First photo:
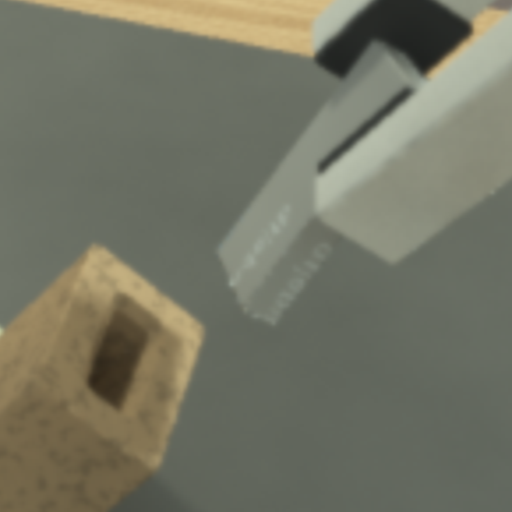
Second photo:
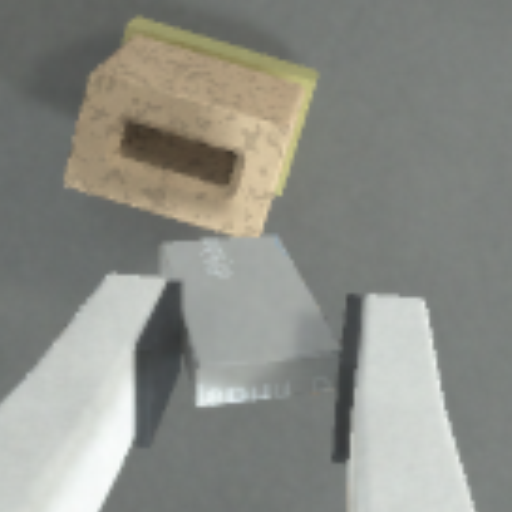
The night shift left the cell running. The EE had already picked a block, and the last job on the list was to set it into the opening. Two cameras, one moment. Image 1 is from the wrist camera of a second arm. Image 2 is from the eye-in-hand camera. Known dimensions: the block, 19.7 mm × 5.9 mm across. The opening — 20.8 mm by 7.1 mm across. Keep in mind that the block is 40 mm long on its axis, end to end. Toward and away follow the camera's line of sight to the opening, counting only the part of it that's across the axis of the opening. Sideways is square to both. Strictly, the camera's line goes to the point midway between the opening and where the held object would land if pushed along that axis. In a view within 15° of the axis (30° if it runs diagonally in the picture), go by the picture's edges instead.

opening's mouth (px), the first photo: (125, 353)
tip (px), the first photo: (243, 288)
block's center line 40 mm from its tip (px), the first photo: (408, 72)
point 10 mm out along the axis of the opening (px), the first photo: (167, 316)
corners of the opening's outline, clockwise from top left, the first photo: (123, 299), (158, 327), (128, 409), (91, 380)
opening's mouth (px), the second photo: (175, 157)
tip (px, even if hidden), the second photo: (219, 254)
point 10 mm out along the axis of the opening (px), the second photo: (162, 178)
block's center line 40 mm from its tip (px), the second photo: (271, 378)
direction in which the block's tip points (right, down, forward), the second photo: [-0.32, -0.21, 0.93]
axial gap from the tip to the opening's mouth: 13.5 mm
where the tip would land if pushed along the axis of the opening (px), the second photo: (233, 221)
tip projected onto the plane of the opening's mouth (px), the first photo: (186, 336)

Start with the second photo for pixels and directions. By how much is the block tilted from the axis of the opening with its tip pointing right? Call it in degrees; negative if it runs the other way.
-17

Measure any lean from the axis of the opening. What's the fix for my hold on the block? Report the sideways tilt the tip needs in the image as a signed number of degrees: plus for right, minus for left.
17°

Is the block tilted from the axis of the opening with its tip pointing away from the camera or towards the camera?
away

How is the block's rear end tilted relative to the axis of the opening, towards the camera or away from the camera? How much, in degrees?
towards, 10 degrees

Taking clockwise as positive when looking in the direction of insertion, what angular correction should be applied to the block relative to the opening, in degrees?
13°

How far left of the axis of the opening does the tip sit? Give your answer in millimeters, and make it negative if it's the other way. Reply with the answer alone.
-14.4

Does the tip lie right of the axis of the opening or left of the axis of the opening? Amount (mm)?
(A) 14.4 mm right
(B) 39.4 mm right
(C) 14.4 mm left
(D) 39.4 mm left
A

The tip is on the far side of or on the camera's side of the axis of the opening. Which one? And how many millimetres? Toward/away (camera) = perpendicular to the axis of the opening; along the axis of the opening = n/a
far side, 6.0 mm

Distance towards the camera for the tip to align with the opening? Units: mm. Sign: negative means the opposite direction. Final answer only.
+6.0

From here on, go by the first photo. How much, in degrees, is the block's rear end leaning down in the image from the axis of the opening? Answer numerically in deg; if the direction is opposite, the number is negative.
-12
